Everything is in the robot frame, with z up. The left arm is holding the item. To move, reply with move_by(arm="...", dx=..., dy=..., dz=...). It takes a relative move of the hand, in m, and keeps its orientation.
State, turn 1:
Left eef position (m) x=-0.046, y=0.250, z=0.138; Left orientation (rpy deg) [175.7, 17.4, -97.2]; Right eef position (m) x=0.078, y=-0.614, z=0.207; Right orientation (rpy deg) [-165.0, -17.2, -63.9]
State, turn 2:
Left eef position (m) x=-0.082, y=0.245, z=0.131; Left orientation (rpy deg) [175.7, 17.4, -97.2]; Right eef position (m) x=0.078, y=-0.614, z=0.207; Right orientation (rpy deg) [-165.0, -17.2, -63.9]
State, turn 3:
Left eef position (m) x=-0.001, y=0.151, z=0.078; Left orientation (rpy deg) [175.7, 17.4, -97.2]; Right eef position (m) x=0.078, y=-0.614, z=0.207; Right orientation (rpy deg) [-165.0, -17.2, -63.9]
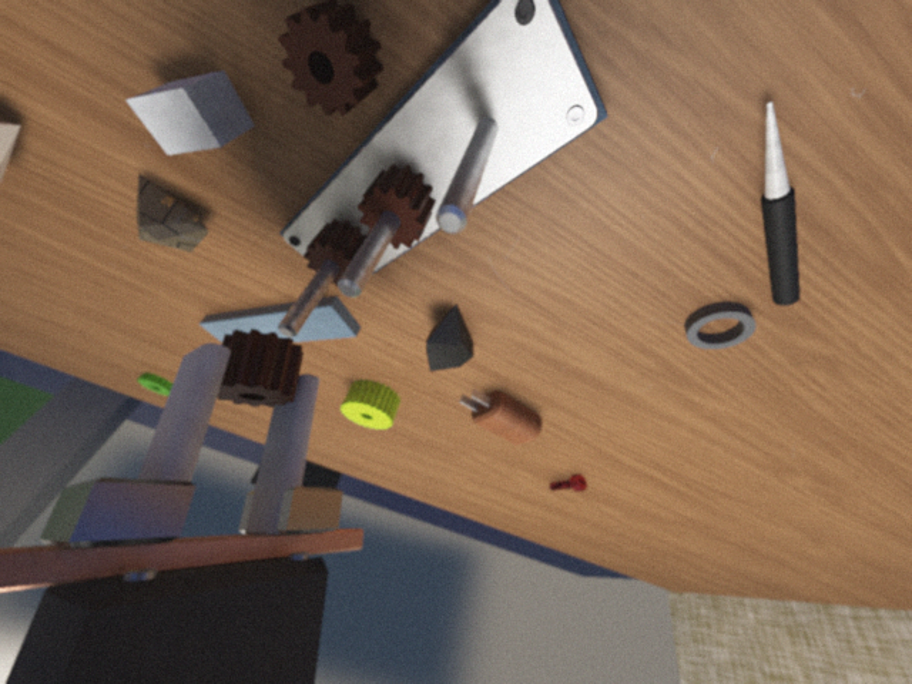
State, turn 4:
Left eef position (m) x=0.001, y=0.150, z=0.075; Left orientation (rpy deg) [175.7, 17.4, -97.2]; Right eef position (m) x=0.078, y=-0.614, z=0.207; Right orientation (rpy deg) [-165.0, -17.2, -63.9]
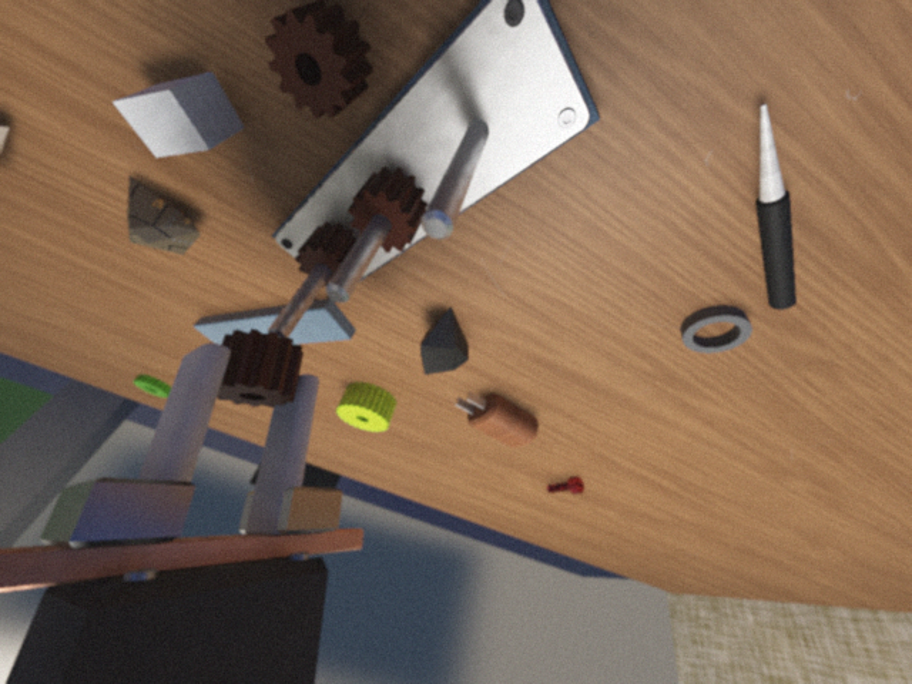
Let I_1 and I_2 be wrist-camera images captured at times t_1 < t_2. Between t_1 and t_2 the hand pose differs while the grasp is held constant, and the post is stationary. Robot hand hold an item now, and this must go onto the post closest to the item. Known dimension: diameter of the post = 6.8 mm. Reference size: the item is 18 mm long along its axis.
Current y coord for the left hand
0.150 m
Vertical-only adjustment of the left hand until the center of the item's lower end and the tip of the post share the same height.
move_by(arm="left", dx=0.000, dy=0.000, dz=-0.005)
